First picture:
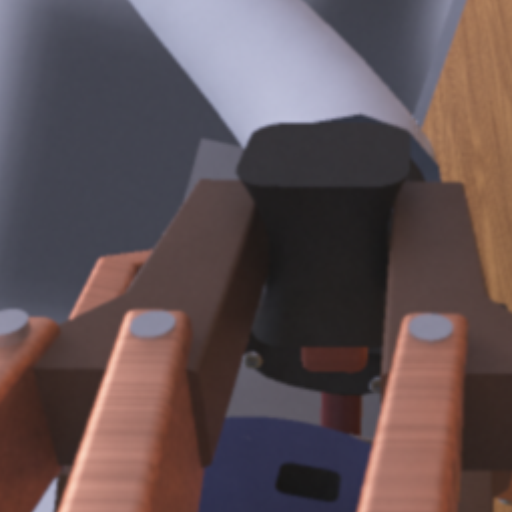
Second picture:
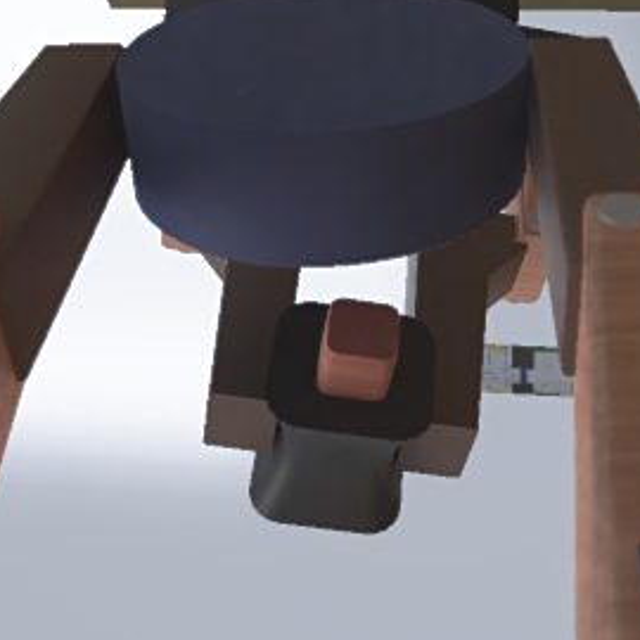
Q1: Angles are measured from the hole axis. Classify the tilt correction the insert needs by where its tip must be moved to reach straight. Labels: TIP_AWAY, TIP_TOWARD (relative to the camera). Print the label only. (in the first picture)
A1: TIP_TOWARD
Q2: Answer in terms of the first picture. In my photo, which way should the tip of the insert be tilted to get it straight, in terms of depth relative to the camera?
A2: Toward the camera
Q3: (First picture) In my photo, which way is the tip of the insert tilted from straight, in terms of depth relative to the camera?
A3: Away from the camera
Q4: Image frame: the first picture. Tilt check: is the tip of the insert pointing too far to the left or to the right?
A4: right
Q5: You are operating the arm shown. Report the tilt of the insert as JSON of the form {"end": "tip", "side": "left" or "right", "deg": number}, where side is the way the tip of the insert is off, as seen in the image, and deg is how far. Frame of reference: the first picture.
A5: {"end": "tip", "side": "right", "deg": 12}
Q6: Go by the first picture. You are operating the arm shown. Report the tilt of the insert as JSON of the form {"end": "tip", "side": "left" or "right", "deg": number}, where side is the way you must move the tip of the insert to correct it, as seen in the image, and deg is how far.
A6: {"end": "tip", "side": "left", "deg": 12}
